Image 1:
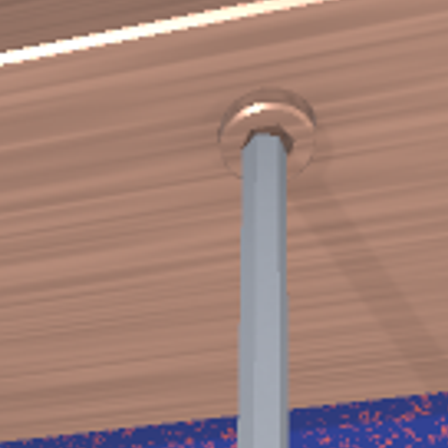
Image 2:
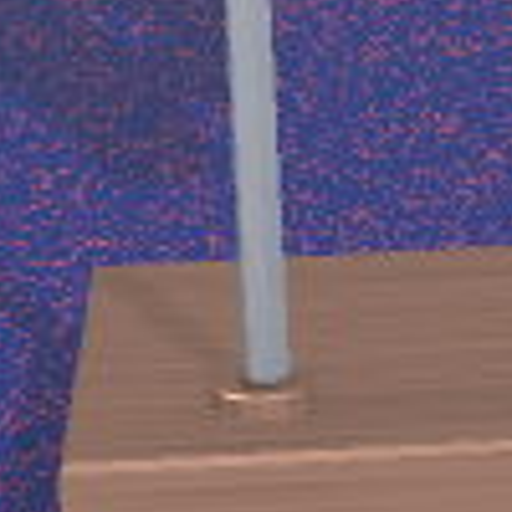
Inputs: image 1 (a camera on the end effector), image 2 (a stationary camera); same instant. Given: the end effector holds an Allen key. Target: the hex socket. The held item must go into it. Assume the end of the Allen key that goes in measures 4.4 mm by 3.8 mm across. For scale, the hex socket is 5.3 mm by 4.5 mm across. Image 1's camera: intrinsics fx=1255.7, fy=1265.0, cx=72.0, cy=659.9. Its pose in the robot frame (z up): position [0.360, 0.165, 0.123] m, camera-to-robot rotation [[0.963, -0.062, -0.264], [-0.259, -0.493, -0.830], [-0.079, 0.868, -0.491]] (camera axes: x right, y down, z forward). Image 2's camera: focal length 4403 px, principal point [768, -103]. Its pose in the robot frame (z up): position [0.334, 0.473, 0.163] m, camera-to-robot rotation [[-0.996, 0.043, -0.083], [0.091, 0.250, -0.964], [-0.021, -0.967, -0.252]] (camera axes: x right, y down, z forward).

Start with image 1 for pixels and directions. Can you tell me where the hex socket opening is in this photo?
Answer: [267, 147]
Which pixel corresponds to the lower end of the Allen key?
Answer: [264, 149]
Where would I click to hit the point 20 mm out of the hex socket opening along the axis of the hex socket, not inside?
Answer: [267, 294]
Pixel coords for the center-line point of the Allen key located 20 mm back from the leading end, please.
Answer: [263, 296]
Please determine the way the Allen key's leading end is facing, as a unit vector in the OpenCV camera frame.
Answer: [0.08, -0.87, 0.49]
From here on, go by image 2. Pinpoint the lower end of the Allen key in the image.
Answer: [267, 377]
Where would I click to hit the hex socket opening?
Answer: [263, 378]
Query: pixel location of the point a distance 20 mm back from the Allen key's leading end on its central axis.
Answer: [256, 174]
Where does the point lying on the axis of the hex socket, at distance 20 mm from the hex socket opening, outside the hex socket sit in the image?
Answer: [252, 176]
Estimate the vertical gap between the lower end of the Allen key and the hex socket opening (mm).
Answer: 0.2 mm
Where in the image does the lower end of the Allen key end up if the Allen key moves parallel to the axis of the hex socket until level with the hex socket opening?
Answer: [267, 378]
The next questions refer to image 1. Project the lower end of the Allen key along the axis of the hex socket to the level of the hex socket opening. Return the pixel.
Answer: [264, 148]
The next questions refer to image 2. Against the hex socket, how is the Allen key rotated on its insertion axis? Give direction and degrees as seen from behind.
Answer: Clockwise 17°
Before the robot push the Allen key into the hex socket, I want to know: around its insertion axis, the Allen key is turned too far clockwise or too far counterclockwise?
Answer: Too far clockwise
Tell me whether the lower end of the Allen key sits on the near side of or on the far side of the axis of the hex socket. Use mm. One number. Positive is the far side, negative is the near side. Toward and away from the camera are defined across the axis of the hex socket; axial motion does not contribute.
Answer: 0.0
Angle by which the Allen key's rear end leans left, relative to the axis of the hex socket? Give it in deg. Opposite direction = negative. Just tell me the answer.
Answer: 0
